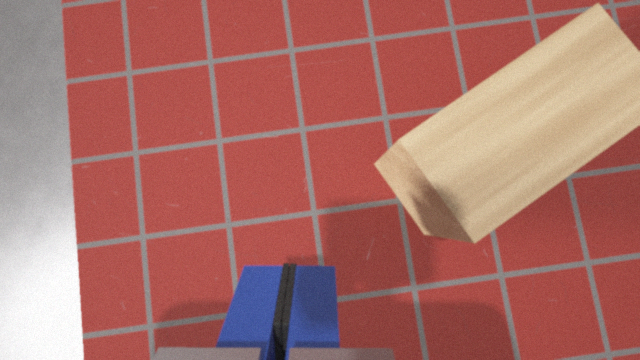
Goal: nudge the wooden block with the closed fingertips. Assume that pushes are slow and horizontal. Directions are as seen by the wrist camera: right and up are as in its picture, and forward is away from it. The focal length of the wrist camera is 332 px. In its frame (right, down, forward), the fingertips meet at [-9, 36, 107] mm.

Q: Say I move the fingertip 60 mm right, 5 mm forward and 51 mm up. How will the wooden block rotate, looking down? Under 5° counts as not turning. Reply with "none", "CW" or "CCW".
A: CW

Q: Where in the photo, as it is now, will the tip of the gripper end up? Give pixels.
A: [471, 134]

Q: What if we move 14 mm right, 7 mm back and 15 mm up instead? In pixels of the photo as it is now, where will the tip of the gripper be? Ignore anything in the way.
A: [336, 249]

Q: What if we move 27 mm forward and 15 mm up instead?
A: [297, 231]

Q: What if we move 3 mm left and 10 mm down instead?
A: [280, 320]

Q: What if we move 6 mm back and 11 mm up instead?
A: [289, 262]

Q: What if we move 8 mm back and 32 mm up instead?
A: [289, 192]

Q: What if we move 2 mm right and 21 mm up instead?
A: [298, 225]
